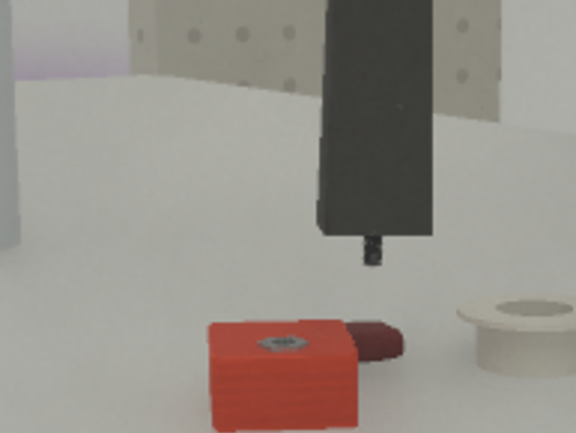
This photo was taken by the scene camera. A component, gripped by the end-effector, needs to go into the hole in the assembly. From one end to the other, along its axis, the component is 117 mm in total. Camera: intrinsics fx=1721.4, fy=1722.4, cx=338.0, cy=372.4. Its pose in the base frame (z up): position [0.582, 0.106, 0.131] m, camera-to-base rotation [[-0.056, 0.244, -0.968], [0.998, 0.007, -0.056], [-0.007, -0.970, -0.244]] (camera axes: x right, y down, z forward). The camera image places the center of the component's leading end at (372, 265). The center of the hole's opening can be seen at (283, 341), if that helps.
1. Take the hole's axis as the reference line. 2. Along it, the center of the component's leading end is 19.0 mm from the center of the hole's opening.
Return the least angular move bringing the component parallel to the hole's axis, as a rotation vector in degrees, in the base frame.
[1, 2, 0]
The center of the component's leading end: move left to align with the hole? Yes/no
Yes
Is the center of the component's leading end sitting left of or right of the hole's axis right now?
Right
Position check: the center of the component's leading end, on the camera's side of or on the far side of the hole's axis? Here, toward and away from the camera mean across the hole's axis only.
Far side
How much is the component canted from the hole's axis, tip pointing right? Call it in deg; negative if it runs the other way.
-1.5
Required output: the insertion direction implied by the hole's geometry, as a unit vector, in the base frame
[0.00, 0.00, -1.00]
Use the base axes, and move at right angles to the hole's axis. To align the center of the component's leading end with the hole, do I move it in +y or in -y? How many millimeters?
24.3 mm -y
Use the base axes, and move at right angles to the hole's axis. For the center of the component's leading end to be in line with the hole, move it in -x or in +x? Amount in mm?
Unclear from this view: probably between 10.0 mm +x and 24.0 mm +x. I'd look again from closer, or from another side.
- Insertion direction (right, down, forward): [0.01, 0.97, 0.24]
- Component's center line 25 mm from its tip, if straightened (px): (372, 177)
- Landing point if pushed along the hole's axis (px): (372, 330)
